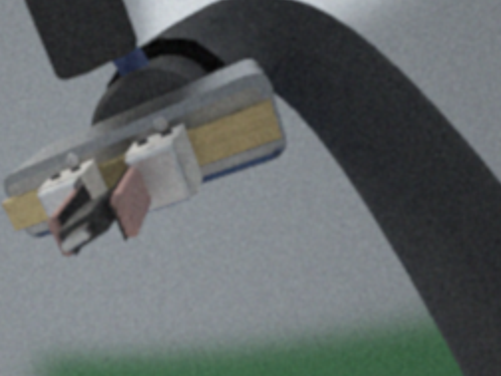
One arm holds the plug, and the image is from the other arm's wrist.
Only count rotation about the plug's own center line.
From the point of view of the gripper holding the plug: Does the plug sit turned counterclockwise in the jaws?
No
